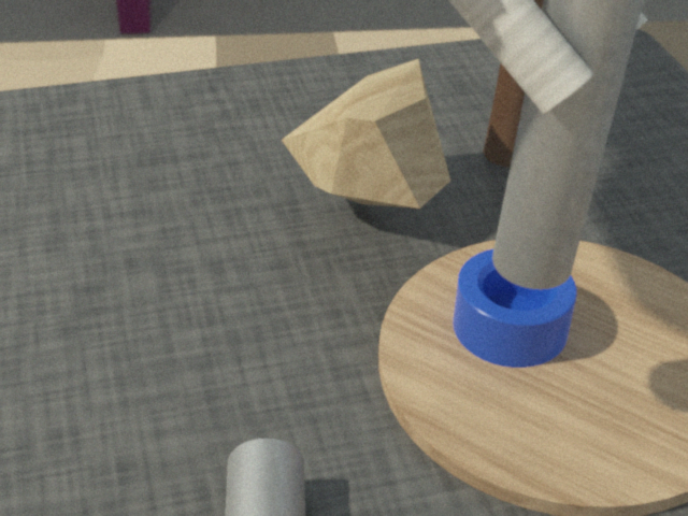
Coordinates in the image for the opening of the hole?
(517, 283)
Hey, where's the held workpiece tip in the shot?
(532, 262)
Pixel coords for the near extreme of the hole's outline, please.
(513, 305)
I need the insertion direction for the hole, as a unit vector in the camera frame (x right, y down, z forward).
[-0.03, 0.77, 0.63]
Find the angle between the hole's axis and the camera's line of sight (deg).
49.9 deg
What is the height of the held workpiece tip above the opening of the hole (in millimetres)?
33.6 mm
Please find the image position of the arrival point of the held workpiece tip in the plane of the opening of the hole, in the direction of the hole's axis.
(513, 367)
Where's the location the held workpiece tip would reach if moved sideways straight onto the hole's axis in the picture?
(534, 181)
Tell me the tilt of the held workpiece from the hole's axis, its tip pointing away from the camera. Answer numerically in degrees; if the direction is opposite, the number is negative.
+0.8
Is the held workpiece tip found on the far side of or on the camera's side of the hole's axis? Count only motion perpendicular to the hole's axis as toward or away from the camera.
camera's side
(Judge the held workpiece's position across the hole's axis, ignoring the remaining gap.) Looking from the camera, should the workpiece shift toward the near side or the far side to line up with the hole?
Far side
